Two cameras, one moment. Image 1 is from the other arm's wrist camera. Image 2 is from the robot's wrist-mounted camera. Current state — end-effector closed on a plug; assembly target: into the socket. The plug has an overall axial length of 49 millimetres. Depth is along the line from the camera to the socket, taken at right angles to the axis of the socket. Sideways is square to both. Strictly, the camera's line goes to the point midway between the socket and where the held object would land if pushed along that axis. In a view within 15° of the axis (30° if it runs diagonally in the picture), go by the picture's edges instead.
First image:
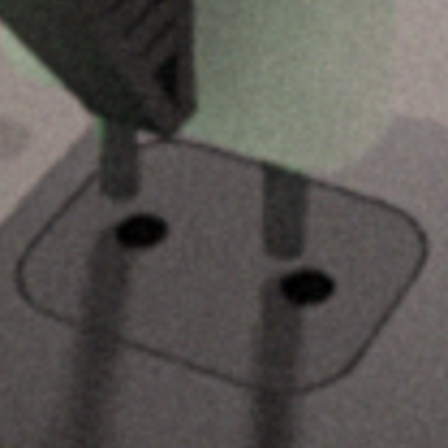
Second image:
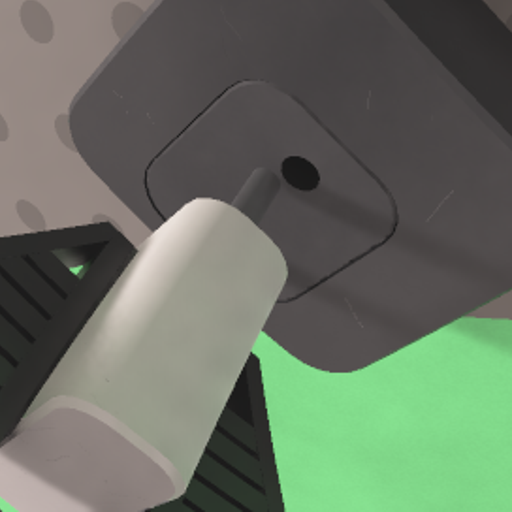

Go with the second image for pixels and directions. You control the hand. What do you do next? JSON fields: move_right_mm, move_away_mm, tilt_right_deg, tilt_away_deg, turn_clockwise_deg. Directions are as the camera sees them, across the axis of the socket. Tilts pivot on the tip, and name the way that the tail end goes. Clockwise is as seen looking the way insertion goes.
{"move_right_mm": 3.3, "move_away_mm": -3.2, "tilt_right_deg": 0, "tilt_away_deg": 1, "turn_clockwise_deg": 0}
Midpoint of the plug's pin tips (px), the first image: (201, 220)
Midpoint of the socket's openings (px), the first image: (223, 258)
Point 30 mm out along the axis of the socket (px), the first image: (207, 8)
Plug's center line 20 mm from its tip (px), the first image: (194, 58)
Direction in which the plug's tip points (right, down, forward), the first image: [-0.02, 0.69, 0.73]
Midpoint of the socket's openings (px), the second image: (261, 203)
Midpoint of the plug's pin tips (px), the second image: (230, 208)
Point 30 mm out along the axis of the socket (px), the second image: (169, 354)
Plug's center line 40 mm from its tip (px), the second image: (98, 419)
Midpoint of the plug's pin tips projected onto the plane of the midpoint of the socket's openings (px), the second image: (234, 202)
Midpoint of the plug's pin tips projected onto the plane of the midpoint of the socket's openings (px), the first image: (202, 232)
